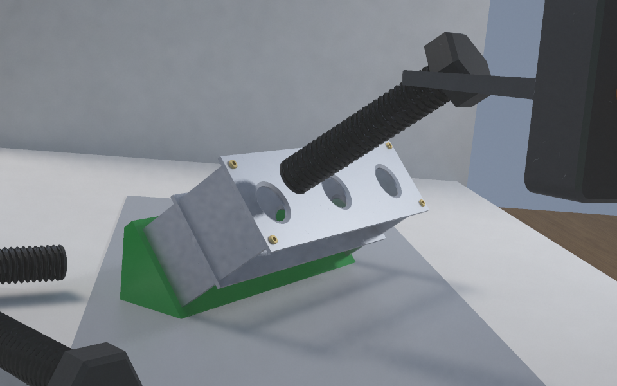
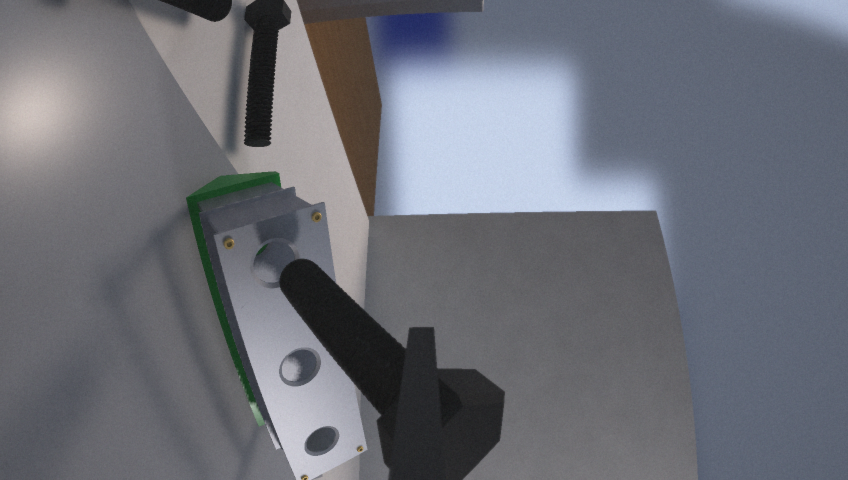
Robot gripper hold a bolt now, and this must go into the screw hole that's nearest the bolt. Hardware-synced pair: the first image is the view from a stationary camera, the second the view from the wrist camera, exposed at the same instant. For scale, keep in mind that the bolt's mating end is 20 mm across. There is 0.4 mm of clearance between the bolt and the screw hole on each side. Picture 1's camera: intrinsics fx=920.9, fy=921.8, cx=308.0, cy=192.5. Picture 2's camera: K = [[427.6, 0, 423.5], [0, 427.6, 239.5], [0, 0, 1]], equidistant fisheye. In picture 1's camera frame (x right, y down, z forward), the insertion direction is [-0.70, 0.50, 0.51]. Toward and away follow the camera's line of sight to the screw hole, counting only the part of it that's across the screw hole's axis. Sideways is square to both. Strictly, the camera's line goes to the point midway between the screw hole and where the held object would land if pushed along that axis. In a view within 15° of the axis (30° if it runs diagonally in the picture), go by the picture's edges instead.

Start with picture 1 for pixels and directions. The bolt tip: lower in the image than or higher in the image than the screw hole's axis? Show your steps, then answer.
Leading end at [292, 177], screw hole at [273, 202]
Gap along the axis ≈ 14.8 mm
Pushed straight in, it lands at [272, 192]
Its miss has a component of 8.4 px toward the top of the picture
Scale that way ≈ 1.96 px/mm
Offset = 8.4 / 1.96 = 4.3 mm
=> Higher
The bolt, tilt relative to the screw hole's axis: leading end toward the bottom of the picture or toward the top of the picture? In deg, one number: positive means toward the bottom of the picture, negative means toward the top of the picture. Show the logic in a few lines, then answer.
Leading end at [292, 177]
50 mm back along its center line: [367, 129]
If it were straight, that would be at [364, 123]
The difference has a component of 6.0 px toward the bottom of the picture
At about 2.1 px/mm, that's 6.0 / 2.1 = 2.9 mm
Its tail end leans asin(2.9 / 50) = 3° that way, so its leading end points toward the top of the picture
=> -3
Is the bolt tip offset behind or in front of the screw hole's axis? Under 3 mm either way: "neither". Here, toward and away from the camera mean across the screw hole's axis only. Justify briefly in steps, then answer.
Picture 1: leading end at [292, 177], screw hole at [273, 202]
Picture 2: leading end at [299, 278], screw hole at [275, 263]
Let g be the gap along the axis, d the offset away from picture 1's camera, and s the offset downward in picture 1
s ≈ -4.3 mm
In picture 1 it looks 15.1 mm out along the axis: 0.84 g + 0.54 d = 15.1
In picture 2 it looks 12.2 mm out along the axis: 0.48 g + 0.85 d - 0.22 s = 12.2
Solving: g = 14.9 mm, d = 4.8 mm
=> Behind
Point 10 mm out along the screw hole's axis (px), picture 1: [286, 192]
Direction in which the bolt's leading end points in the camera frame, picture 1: [-0.72, 0.45, 0.52]
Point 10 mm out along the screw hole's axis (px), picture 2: [283, 271]
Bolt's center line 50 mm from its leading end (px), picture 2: [349, 333]
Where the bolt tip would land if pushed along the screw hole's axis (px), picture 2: [287, 266]
